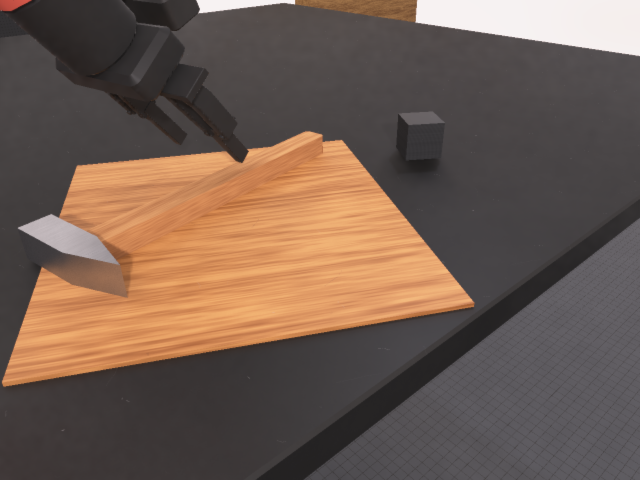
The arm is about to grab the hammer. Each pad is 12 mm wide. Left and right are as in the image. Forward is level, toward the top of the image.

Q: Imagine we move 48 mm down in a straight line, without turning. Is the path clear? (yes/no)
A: no
